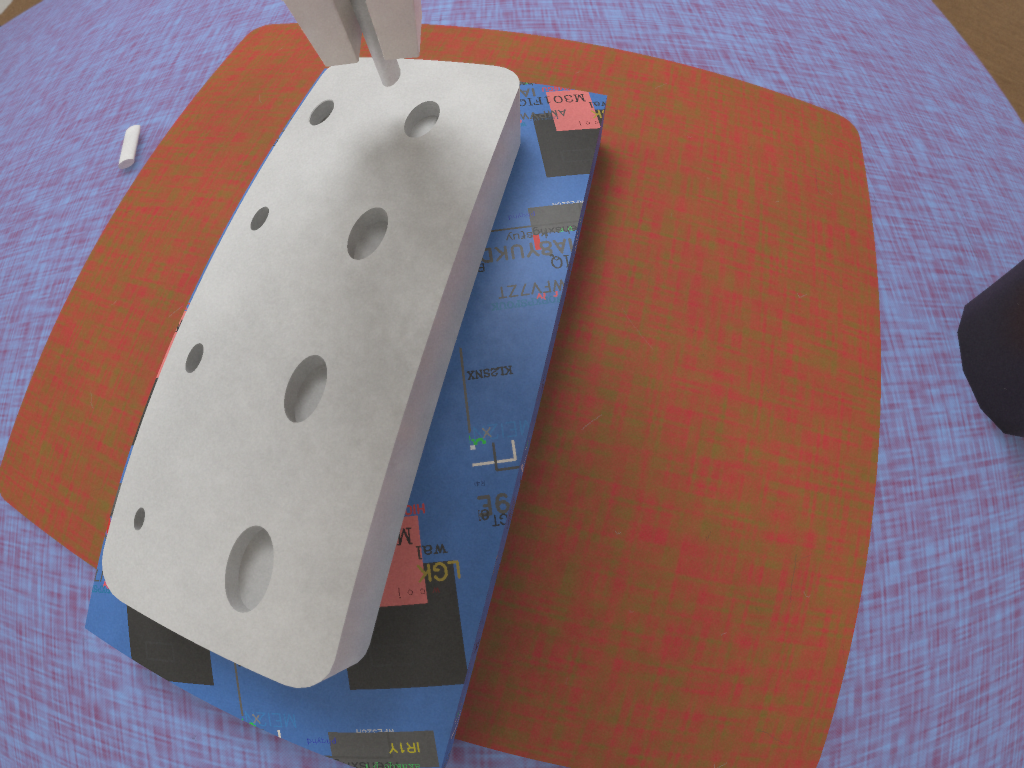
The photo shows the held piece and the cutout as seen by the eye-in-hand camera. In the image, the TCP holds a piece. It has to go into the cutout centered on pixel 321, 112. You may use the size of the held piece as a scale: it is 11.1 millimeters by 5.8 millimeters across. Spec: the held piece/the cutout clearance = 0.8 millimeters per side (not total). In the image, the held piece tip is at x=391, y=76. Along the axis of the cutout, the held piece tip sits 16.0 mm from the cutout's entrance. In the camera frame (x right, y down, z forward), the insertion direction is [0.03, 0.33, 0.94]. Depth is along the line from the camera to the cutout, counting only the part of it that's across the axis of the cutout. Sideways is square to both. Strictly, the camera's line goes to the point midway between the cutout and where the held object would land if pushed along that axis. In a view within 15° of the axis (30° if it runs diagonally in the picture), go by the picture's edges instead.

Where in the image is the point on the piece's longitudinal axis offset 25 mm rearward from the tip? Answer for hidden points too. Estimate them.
x=365, y=8
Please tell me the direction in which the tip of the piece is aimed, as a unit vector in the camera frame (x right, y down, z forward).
[0.13, 0.37, 0.92]
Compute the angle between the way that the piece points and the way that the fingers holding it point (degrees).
23°
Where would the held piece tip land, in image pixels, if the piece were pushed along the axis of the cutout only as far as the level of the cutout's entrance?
x=400, y=113
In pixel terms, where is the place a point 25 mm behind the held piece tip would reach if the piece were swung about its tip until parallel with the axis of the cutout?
x=374, y=8
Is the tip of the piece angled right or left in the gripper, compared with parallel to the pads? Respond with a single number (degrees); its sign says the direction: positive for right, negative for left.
8
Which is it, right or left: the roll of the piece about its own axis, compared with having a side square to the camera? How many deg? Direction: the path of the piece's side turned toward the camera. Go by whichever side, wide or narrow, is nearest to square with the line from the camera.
left, 18°
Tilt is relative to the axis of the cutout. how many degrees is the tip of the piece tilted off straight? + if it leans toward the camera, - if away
+5°
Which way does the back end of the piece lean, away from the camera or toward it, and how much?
Away from the camera, 5 degrees.
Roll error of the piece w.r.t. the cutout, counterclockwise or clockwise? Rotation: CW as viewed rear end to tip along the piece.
counterclockwise
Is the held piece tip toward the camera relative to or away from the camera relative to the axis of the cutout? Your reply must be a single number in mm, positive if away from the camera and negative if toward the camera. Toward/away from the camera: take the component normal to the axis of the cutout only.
-15.5
